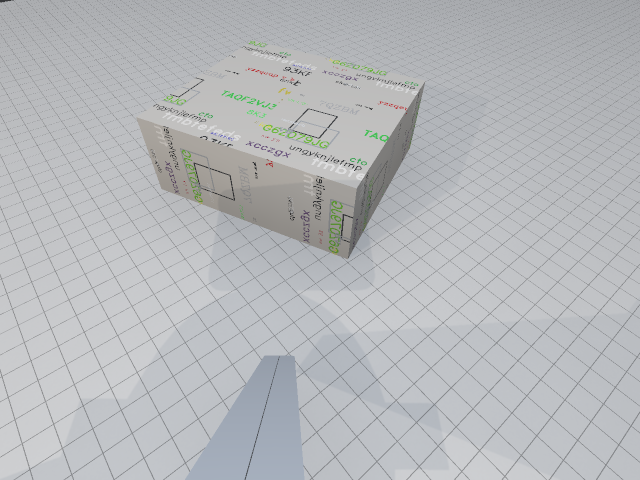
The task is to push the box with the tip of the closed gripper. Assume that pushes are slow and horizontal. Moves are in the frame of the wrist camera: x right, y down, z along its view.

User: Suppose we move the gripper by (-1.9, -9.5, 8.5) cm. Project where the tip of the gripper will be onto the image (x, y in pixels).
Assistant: (260, 140)

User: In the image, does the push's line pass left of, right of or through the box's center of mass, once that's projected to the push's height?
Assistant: Left of it

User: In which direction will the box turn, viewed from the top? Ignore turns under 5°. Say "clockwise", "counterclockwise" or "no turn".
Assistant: clockwise
